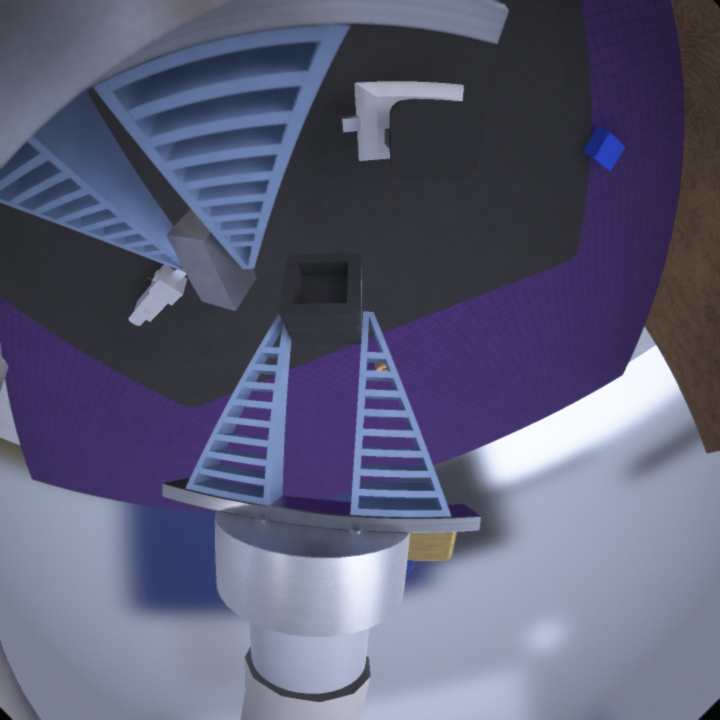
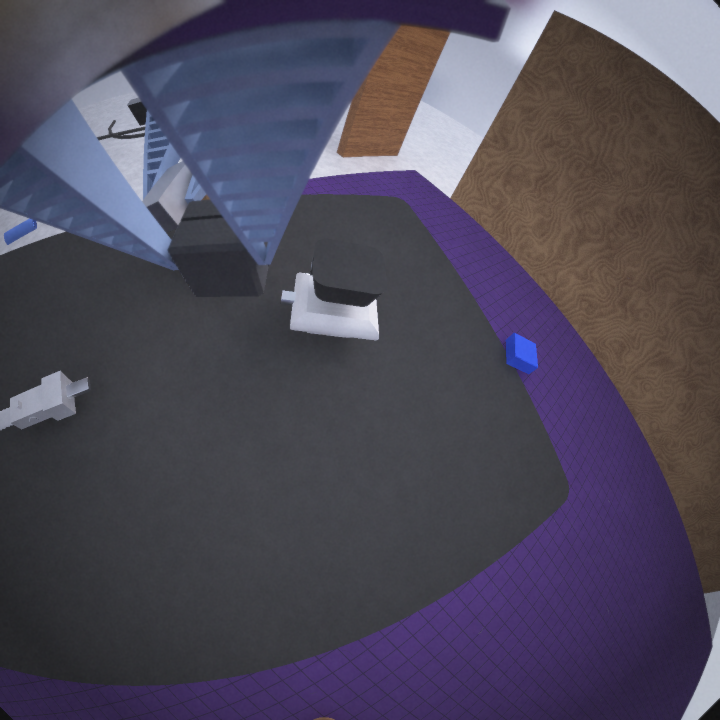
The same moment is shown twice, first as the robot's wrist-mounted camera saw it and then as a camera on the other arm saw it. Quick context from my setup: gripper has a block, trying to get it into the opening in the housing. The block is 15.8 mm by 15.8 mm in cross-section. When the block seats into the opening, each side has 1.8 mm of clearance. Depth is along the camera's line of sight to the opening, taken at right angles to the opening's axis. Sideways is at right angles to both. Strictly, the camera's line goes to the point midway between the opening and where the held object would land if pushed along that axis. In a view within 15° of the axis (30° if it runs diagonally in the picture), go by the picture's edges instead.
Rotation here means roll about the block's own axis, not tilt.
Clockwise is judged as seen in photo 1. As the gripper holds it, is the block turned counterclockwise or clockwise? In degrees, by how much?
Clockwise, 18°

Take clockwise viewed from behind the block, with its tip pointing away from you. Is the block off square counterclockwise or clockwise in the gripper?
Clockwise

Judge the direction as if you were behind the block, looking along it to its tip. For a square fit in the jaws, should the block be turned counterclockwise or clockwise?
Counterclockwise
